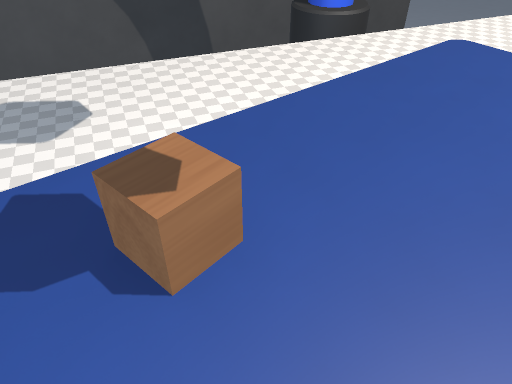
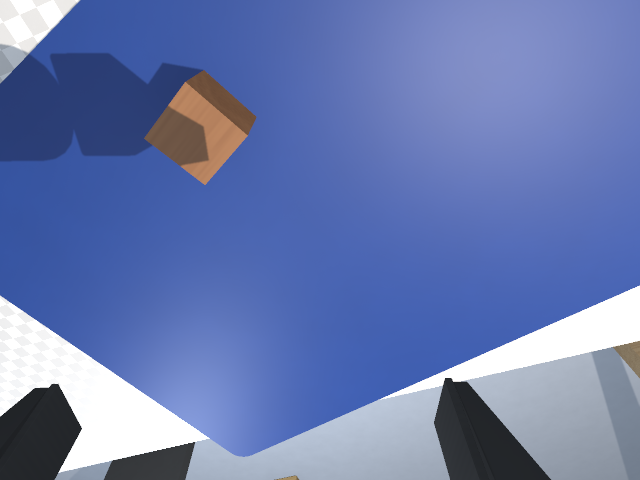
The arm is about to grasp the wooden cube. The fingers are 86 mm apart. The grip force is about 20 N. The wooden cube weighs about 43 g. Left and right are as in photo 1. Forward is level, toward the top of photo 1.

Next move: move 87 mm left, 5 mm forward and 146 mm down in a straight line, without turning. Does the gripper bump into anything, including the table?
No
